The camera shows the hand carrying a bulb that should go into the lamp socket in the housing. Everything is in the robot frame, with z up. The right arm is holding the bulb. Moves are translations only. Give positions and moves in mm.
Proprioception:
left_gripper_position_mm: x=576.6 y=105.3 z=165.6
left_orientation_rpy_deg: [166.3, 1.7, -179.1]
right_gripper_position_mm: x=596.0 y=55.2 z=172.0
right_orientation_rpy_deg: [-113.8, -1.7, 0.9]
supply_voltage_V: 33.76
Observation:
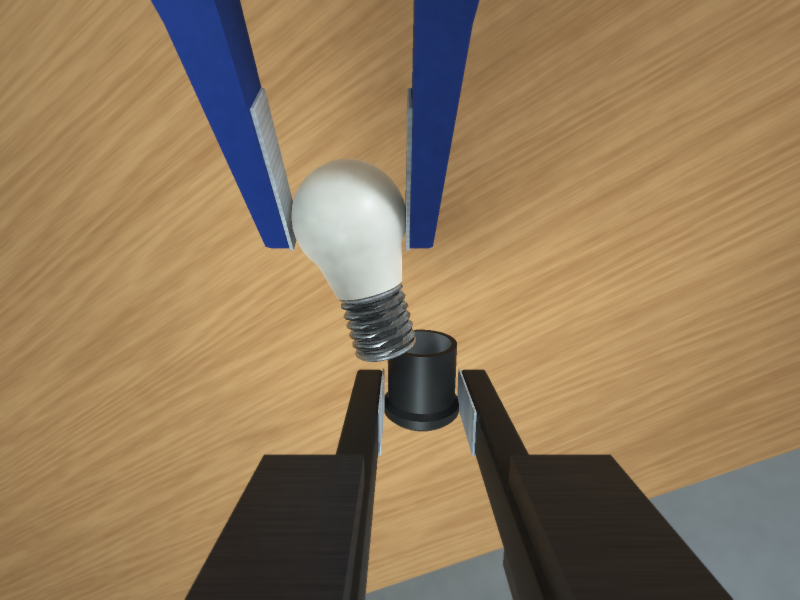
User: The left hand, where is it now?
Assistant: x=576.6 y=105.3 z=165.6

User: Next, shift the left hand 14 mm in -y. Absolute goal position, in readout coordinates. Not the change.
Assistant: x=576.6 y=91.3 z=165.6
